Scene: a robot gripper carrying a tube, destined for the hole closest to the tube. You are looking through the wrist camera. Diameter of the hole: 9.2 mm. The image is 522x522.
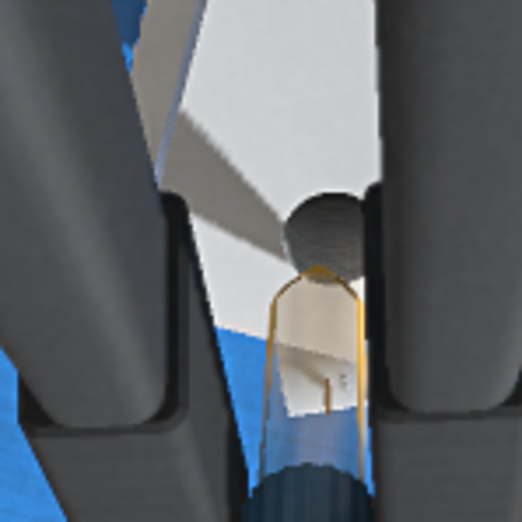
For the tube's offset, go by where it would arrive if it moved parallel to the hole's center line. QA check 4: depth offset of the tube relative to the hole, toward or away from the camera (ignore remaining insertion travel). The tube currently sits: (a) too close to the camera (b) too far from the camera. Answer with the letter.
b
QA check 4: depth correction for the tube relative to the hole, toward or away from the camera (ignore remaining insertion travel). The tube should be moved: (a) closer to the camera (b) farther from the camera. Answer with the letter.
a
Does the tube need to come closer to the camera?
Yes.
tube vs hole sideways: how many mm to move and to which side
1.4 mm, right
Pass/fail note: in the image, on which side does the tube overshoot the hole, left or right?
Left
